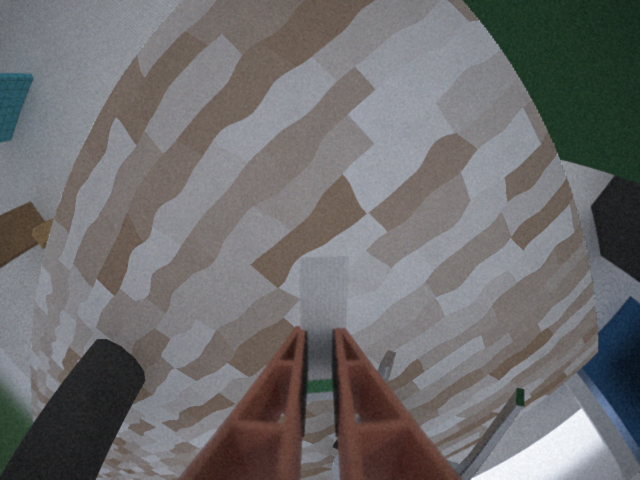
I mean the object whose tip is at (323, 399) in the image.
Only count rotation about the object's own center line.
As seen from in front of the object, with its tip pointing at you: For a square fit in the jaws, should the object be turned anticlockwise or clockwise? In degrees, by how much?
7° anticlockwise

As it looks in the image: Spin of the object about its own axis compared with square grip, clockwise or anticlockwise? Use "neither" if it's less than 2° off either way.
anticlockwise
